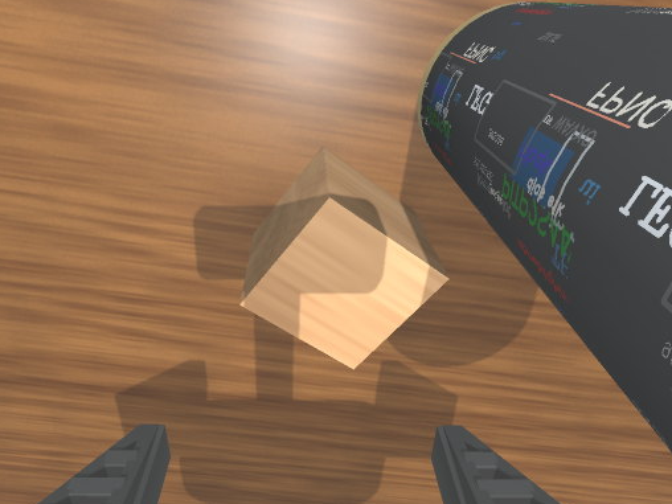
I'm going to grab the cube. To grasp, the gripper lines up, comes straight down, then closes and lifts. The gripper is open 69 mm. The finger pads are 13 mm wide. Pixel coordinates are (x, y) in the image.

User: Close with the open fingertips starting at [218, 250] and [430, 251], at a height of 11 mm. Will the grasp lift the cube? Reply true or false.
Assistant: true
